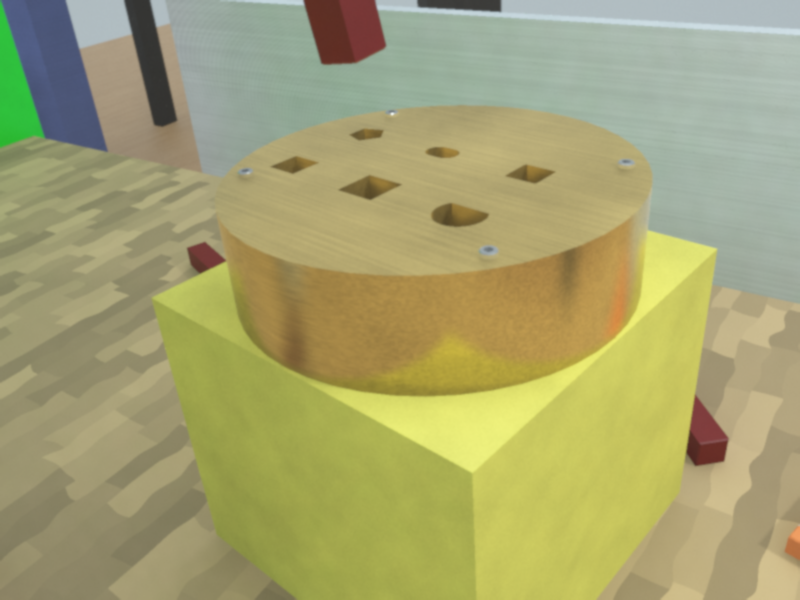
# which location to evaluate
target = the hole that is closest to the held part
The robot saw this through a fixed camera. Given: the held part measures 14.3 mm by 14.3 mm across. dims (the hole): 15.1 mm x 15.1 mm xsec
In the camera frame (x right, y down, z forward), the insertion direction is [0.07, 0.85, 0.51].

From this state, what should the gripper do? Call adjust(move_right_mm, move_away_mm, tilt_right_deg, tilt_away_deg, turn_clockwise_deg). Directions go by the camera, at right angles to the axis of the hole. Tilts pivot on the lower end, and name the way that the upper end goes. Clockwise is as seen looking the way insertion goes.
adjust(0.8, 0.1, 9, -2, 3)
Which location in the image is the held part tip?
[354, 57]
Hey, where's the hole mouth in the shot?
[369, 187]
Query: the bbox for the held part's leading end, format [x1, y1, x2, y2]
[324, 48, 384, 65]
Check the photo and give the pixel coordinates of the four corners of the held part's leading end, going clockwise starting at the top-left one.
[324, 65], [352, 50], [384, 48], [355, 63]
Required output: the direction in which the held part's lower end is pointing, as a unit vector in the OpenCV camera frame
[0.23, 0.84, 0.49]
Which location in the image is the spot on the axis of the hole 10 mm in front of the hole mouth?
[367, 158]
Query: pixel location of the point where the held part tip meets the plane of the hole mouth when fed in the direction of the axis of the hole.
[367, 187]
